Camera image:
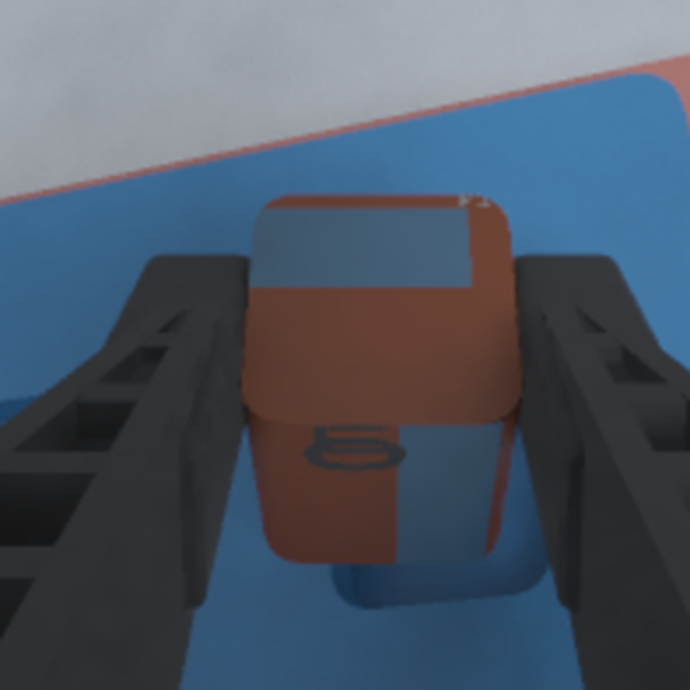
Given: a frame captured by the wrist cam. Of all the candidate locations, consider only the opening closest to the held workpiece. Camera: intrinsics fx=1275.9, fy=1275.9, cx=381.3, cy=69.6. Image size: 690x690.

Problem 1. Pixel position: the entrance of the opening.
[434, 482]
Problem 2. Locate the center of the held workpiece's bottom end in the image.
[381, 450]
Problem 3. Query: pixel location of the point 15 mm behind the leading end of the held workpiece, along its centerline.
[381, 375]
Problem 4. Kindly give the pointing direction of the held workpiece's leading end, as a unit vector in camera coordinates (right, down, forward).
[0.00, 0.68, 0.73]
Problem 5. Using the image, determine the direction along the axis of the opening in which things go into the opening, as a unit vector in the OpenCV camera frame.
[0.34, 0.50, 0.80]
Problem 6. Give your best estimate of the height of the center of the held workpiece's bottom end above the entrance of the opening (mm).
13.3
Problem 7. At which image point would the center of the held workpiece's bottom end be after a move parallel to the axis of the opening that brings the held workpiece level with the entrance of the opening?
[422, 483]
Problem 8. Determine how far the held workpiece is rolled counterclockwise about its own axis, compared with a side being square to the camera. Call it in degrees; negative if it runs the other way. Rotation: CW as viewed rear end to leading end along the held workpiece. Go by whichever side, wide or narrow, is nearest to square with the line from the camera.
0.0
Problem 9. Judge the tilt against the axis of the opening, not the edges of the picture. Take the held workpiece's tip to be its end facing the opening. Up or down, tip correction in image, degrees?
Up 10.7°
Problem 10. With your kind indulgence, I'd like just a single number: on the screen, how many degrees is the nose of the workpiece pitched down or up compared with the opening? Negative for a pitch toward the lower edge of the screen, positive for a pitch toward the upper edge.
-10.7°
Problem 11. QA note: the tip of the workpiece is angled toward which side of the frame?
Left
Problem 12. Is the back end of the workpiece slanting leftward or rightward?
It slants rightward.
